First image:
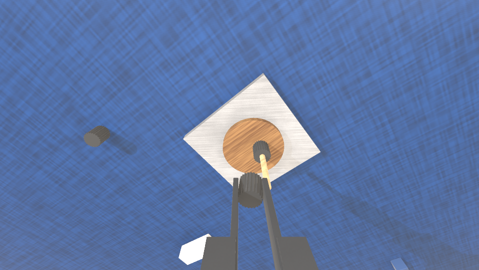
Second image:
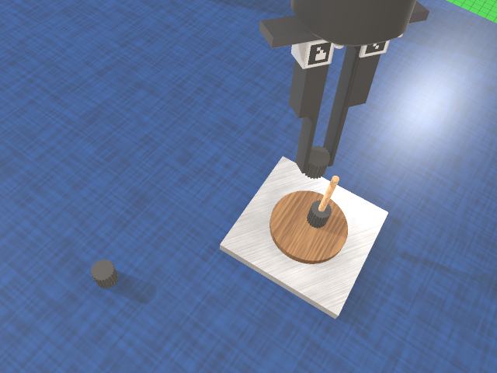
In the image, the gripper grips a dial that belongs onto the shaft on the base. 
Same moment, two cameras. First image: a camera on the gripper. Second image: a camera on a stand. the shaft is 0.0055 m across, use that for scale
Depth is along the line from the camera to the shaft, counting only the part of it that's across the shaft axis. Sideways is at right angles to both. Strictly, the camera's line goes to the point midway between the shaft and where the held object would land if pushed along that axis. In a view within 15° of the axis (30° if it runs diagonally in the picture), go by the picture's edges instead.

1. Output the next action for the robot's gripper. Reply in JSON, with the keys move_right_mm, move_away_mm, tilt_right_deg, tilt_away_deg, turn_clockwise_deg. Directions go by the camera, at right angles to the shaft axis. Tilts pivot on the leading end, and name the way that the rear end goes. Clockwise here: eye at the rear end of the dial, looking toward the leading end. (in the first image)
{"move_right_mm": 12.7, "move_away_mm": 12.8, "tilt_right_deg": 6, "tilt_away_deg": -4, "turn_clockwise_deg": 0}
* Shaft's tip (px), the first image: [268, 187]
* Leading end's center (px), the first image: [251, 180]
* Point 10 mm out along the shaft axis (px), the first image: [269, 196]
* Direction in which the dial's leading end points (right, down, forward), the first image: [0.09, -0.52, 0.85]
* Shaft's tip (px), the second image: [335, 178]
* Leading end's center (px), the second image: [313, 168]
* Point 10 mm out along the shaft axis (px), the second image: [339, 171]
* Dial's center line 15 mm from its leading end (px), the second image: [317, 158]
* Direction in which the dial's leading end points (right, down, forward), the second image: [-0.03, 0.44, 0.90]
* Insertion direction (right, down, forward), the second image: [-0.09, 0.53, 0.84]
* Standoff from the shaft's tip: 4 mm
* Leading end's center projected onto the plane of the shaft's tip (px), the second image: [312, 171]
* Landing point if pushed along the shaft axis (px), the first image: [250, 177]
